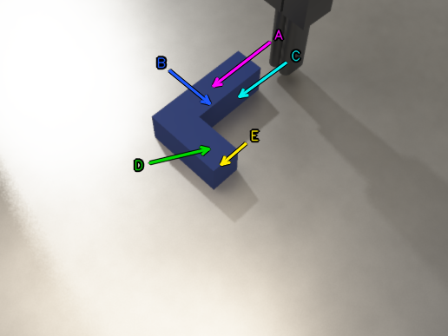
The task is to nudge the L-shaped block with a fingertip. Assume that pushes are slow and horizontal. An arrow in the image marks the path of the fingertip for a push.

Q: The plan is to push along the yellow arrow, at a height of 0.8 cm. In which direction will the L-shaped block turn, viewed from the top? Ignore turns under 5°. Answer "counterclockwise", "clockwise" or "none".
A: clockwise
